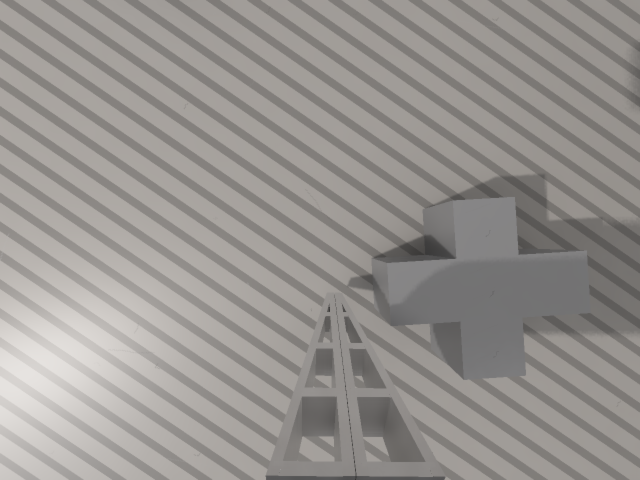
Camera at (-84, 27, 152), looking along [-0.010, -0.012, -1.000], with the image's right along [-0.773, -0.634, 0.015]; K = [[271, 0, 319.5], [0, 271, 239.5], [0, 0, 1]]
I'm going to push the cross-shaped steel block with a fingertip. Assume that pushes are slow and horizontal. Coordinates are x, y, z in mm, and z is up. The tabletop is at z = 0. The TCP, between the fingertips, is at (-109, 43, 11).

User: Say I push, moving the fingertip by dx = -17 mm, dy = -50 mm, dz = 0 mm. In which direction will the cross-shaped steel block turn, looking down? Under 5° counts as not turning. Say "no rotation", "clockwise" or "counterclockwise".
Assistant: clockwise
